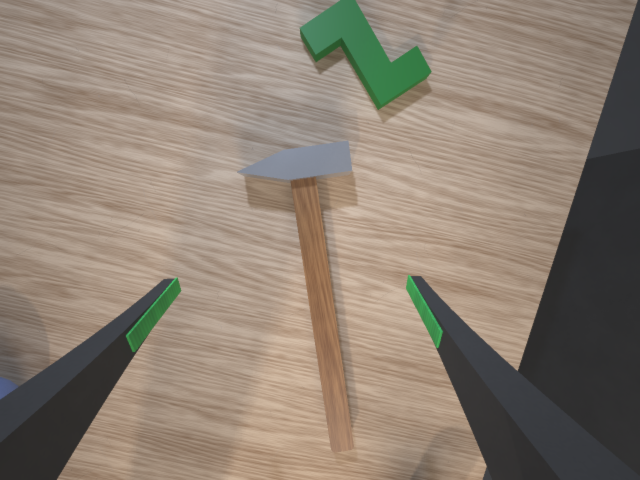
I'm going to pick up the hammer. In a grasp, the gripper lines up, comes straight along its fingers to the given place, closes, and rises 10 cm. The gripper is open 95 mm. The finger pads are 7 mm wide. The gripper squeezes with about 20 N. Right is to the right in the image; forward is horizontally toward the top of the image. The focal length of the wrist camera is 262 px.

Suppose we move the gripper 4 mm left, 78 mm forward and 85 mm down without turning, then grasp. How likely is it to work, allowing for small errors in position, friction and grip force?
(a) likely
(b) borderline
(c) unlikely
c

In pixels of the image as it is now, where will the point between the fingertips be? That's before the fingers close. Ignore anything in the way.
(298, 143)

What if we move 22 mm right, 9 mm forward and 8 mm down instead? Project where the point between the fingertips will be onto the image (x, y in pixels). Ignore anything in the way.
(345, 258)

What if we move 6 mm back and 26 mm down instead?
(298, 281)
